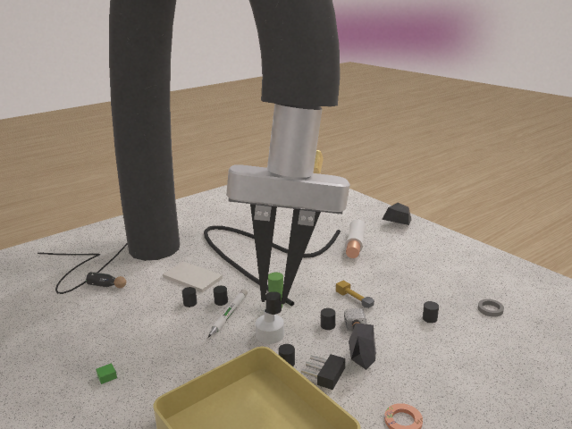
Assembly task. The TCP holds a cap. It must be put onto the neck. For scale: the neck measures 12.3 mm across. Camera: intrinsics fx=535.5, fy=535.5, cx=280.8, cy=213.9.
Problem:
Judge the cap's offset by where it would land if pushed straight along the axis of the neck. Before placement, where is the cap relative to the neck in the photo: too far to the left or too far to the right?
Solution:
It's too far to the right.

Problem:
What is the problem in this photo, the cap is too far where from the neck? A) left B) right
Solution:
B

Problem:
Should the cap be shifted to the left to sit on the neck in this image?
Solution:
Yes
